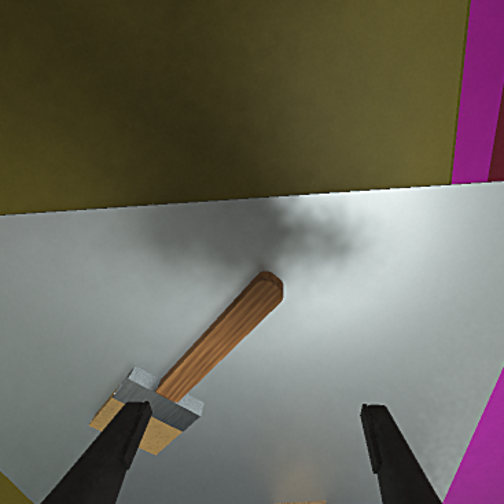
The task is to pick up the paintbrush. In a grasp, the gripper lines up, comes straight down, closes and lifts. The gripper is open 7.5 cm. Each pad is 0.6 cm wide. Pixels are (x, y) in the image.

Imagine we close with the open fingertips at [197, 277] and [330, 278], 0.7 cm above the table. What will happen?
It slips out as the fingers close.
